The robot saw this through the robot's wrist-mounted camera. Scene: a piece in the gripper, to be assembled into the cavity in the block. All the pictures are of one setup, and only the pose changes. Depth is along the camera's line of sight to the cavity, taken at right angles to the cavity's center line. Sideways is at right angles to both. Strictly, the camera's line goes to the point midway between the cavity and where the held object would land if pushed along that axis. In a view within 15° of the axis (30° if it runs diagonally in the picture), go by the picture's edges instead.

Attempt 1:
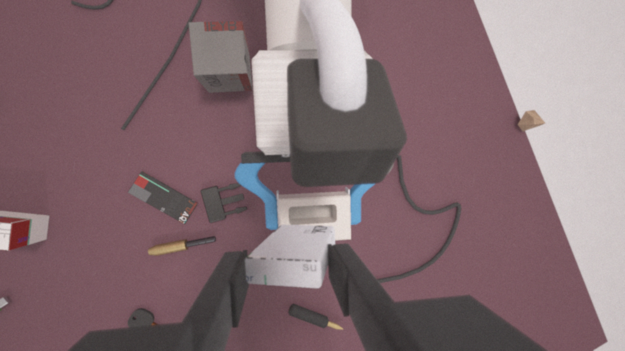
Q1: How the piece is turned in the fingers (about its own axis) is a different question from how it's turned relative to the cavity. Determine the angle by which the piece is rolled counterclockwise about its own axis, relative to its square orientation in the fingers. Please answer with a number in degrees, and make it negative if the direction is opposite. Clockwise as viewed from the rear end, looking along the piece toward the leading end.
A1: 0

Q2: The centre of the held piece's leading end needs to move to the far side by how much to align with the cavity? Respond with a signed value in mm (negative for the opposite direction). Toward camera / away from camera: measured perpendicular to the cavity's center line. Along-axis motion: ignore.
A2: -1

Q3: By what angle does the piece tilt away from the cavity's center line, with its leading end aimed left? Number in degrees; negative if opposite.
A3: -17
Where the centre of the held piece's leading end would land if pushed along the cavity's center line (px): (302, 219)
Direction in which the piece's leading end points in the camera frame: [0.20, -0.11, 0.97]

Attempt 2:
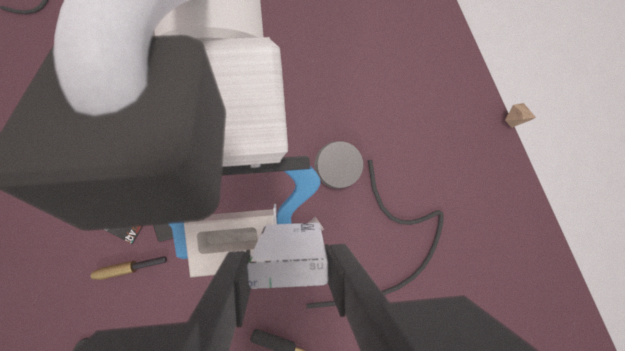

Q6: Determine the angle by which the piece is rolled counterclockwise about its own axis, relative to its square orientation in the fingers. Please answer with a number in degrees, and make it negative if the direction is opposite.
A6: 0

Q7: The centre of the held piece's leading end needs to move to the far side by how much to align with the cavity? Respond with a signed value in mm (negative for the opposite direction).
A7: 14

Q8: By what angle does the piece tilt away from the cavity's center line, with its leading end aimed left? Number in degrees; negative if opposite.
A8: -2
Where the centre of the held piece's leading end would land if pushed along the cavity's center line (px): (292, 232)
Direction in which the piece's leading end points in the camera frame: [-0.03, -0.14, 0.99]
